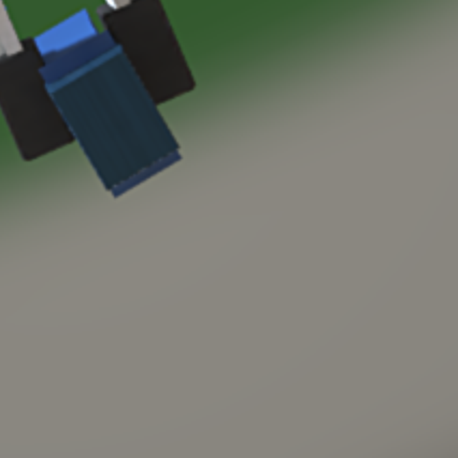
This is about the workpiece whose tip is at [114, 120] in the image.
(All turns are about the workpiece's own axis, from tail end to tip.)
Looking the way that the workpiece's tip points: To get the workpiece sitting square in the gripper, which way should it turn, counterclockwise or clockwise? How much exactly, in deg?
7° counterclockwise

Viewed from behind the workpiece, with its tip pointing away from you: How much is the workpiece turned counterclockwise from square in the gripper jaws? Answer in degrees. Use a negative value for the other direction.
-7

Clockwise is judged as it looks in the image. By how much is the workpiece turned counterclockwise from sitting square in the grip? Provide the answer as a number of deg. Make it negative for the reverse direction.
7
